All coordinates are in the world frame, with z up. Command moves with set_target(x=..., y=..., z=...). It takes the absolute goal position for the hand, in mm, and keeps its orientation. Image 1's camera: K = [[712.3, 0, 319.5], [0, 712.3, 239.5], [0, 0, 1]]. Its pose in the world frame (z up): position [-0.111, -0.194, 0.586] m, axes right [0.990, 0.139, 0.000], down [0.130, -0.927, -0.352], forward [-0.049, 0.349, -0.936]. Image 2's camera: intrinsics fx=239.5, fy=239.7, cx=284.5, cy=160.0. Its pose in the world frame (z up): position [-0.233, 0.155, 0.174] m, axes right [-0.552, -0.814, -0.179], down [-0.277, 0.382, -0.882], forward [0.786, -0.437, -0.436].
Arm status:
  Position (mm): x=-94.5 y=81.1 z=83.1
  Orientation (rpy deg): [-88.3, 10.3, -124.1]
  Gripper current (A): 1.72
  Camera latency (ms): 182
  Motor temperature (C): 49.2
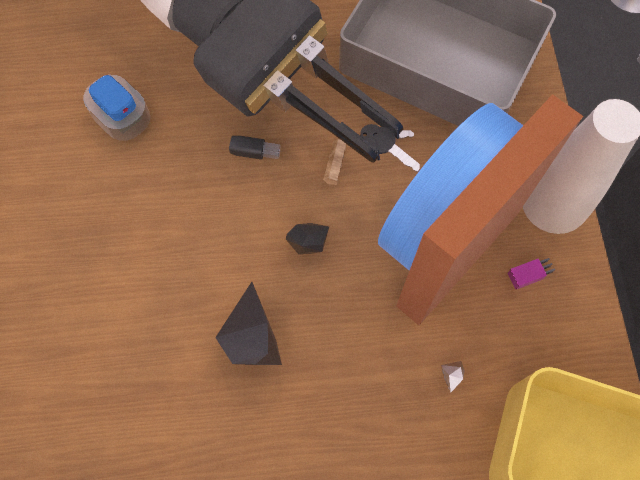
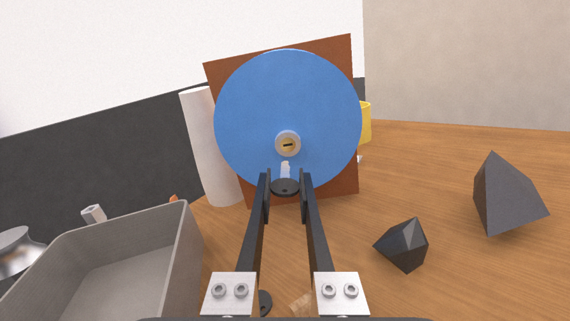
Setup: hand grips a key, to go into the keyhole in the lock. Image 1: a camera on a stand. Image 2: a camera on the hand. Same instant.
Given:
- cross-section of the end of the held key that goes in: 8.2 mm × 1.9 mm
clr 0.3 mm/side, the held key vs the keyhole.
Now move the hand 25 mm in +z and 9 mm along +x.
set_target(x=-85.5, y=81.1, z=108.1)
